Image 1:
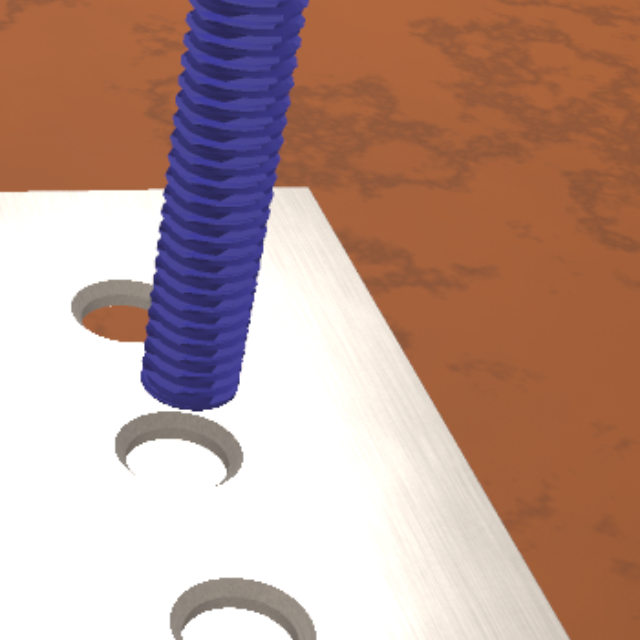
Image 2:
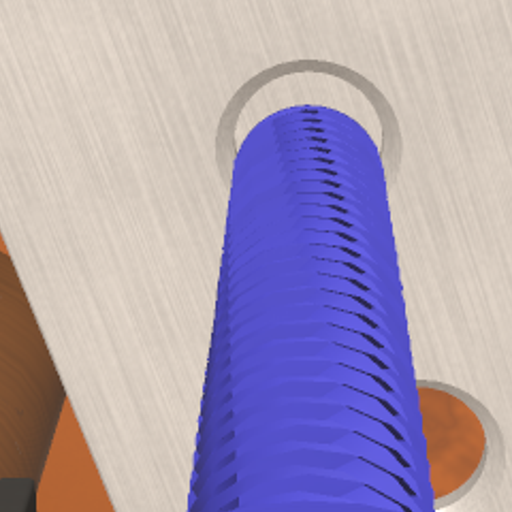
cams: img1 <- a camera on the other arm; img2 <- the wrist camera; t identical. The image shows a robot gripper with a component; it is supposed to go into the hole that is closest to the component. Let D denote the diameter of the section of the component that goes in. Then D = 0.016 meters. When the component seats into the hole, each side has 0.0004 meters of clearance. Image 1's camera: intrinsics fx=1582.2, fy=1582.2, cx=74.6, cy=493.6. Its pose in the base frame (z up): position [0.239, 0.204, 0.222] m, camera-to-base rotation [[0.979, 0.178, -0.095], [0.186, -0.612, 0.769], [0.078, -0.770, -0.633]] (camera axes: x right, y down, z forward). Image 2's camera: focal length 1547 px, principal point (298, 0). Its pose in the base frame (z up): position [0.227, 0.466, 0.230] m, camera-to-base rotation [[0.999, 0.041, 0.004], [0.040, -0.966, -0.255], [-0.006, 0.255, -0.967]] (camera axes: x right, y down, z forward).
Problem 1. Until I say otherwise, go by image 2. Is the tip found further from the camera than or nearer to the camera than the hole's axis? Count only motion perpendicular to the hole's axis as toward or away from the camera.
Nearer
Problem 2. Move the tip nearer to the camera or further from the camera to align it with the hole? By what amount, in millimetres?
Further, 2 mm
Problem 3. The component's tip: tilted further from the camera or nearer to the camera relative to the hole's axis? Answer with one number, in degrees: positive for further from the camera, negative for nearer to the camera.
1
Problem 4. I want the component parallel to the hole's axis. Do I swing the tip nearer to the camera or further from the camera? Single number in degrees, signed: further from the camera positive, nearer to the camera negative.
-1
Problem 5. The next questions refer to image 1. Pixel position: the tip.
(188, 384)
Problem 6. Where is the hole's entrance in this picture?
(178, 449)
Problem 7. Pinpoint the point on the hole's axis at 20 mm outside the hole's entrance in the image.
(194, 346)
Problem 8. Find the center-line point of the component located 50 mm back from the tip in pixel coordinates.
(235, 82)
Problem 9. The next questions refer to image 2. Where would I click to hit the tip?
(308, 174)
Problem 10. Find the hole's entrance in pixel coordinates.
(308, 149)
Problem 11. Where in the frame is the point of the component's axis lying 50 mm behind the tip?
(310, 412)
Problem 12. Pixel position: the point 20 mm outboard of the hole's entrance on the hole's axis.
(308, 219)
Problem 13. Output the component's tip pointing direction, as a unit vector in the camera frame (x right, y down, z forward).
[0.00, -0.23, 0.97]
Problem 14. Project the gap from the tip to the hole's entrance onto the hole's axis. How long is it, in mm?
12 mm
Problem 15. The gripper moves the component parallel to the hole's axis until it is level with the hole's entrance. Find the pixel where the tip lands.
(308, 135)
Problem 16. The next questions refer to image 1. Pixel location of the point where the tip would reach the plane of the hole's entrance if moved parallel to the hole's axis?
(179, 443)
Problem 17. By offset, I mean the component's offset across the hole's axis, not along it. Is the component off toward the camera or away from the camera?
away from the camera
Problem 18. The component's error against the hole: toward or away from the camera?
Away
